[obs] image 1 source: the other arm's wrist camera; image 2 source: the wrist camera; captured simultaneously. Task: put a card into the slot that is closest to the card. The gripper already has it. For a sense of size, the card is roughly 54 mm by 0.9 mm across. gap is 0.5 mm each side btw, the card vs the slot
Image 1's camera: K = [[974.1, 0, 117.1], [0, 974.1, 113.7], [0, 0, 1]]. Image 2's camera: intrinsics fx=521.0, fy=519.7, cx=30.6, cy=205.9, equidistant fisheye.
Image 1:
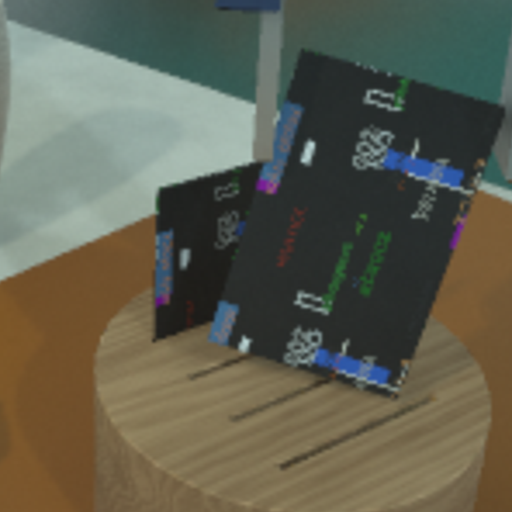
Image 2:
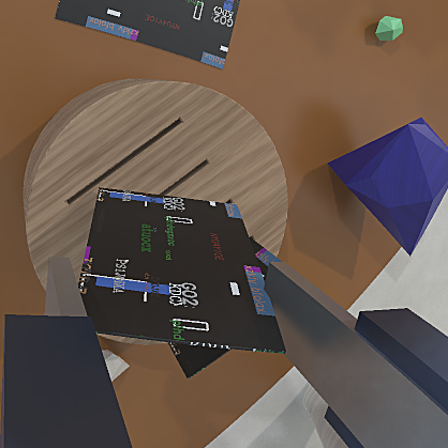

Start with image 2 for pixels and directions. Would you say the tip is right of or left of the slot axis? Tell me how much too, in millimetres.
right, 3.5 mm
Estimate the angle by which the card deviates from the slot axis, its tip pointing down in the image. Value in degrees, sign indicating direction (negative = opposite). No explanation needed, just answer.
-10.1
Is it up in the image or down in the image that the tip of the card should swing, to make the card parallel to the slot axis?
down
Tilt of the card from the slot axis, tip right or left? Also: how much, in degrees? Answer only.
right, 13.6 deg
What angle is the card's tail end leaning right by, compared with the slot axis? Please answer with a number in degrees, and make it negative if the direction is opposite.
-13.6
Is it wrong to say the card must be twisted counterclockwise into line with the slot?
No
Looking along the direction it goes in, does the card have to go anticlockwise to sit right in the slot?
Yes
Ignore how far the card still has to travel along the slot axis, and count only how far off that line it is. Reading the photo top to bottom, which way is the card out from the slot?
Toward the top
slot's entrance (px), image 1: x=310, y=386
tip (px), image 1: x=301, y=369
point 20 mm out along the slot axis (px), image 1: x=316, y=327
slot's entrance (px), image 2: x=153, y=202
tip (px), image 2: x=168, y=196
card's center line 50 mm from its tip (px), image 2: x=175, y=264
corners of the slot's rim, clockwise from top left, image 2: x=96, y=240, x=205, y=160, x=207, y=164, x=99, y=244
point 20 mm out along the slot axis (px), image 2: x=167, y=216
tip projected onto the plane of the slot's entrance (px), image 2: x=162, y=191
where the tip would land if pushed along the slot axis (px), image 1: x=298, y=395
